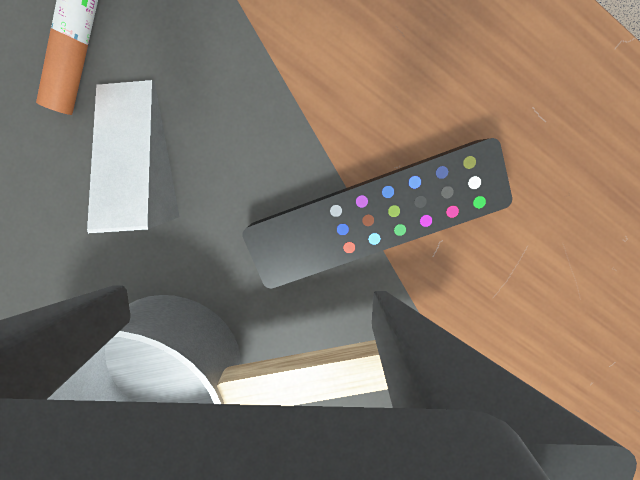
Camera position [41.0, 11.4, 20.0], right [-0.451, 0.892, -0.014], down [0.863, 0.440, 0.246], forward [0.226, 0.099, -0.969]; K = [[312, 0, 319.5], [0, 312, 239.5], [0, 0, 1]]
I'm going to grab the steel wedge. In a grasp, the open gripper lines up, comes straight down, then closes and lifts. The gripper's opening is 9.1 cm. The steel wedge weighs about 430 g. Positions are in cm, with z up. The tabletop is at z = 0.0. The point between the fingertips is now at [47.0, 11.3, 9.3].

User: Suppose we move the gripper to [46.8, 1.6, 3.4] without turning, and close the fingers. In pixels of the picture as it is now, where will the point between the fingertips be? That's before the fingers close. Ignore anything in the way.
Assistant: [107, 174]

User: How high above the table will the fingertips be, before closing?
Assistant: 3.4 cm

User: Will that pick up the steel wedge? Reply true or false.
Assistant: false

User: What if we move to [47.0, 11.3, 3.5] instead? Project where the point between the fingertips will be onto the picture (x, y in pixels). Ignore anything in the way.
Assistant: [274, 258]

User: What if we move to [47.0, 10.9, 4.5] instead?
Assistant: [264, 261]

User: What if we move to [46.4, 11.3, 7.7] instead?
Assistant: [264, 278]

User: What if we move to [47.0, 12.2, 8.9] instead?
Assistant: [274, 310]

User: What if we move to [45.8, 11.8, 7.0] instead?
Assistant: [283, 265]

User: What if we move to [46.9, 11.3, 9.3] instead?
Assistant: [251, 303]

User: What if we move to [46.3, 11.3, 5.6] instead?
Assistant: [273, 260]
